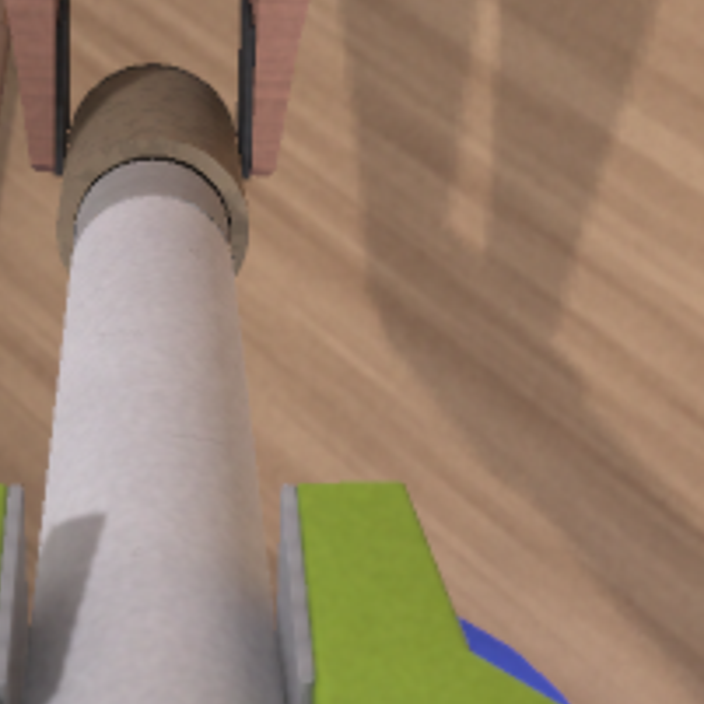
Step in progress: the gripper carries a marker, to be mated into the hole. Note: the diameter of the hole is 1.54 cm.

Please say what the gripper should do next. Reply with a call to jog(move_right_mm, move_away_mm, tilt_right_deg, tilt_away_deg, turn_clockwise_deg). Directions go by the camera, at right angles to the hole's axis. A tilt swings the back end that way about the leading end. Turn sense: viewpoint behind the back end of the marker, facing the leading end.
jog(0.1, 0.1, 0, 0, 0)
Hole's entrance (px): [152, 231]
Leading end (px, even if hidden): [151, 230]
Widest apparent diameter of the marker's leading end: 132 px
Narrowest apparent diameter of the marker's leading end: 125 px
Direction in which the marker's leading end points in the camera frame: [-0.01, -0.23, 0.97]
